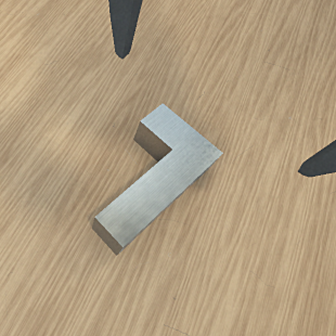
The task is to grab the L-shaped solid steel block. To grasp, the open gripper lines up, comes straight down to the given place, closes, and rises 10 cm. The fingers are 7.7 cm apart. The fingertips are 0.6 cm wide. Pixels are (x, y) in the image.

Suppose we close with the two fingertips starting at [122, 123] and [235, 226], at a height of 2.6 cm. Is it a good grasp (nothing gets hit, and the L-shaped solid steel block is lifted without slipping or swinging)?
No.
